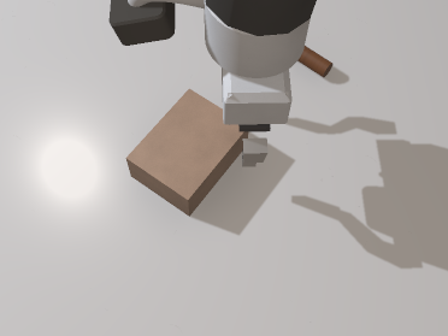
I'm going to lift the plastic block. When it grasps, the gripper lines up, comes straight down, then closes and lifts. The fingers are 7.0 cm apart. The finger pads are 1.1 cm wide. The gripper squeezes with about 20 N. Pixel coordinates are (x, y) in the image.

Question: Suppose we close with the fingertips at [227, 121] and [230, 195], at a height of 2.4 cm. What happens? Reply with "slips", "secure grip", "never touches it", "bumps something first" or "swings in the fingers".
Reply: bumps something first
